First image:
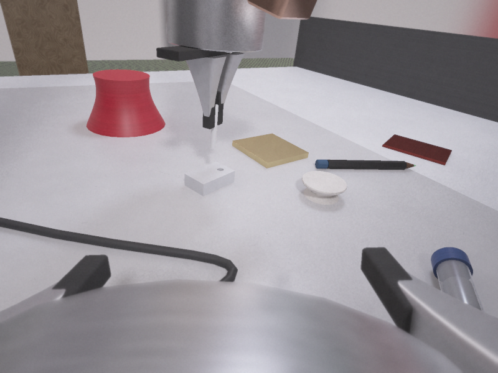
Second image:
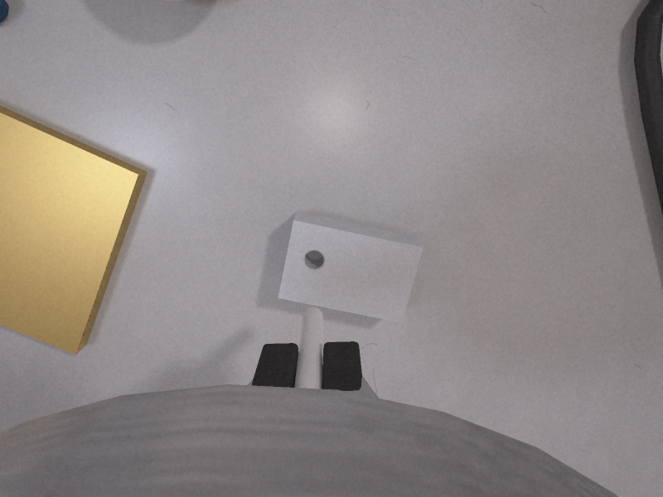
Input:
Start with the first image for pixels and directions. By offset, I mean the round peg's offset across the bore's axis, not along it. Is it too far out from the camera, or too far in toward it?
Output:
Too far out from the camera, 5 mm.
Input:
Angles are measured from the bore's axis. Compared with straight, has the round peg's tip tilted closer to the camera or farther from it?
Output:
Farther from the camera.
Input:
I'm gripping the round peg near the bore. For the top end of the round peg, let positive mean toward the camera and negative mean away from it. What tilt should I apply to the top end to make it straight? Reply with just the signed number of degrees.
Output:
-2.4
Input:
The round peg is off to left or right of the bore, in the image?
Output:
Left
